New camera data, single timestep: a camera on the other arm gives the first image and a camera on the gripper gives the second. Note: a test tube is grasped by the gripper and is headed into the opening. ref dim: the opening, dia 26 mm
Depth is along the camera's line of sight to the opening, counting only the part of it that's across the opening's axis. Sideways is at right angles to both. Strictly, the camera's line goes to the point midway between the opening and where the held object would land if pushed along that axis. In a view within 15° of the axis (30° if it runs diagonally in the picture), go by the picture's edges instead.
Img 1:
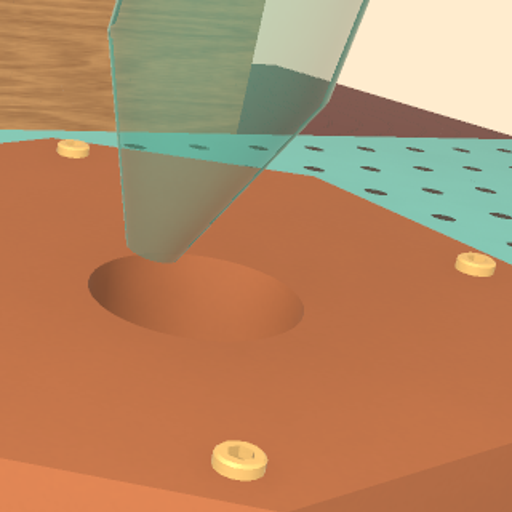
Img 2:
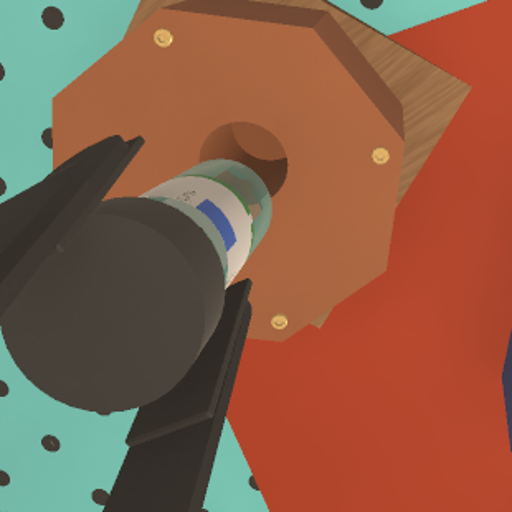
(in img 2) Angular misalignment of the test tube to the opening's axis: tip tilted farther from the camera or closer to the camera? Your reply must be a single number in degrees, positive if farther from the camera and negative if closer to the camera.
+9

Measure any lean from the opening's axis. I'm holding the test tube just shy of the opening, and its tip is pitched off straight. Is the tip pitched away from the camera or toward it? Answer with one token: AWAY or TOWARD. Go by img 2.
AWAY

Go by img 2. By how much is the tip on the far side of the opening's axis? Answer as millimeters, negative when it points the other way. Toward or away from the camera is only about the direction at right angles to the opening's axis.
+4.6

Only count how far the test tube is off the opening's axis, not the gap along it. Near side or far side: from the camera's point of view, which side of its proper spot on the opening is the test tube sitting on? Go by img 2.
Far side
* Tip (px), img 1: [151, 250]
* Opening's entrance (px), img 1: [195, 294]
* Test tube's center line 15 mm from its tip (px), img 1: [194, 130]
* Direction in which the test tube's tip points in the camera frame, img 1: [-0.26, 0.83, 0.50]
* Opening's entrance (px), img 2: [243, 164]
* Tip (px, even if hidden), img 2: [242, 189]
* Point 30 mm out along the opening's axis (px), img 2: [215, 206]
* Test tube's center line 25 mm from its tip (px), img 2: [219, 210]
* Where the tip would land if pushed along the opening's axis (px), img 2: [246, 183]
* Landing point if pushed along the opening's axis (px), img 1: [146, 290]
